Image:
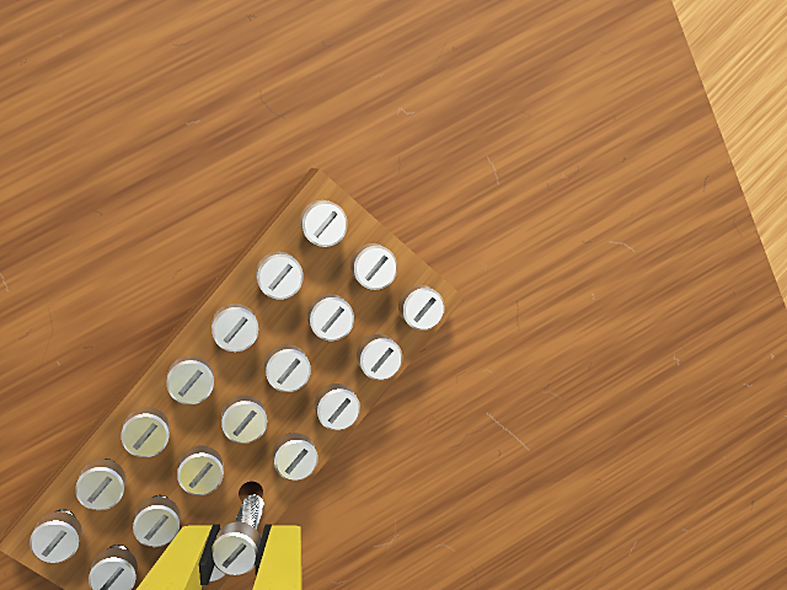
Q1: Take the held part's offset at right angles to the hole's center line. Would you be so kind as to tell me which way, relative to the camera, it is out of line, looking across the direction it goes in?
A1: Away from the camera
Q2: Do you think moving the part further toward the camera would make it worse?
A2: No
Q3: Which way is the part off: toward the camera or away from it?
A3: Away from the camera, 2 mm.
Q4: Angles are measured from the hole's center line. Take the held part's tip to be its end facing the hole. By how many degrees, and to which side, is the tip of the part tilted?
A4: 13° to the right
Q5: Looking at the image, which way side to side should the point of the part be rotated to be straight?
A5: Left
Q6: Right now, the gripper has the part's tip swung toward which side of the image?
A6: Right
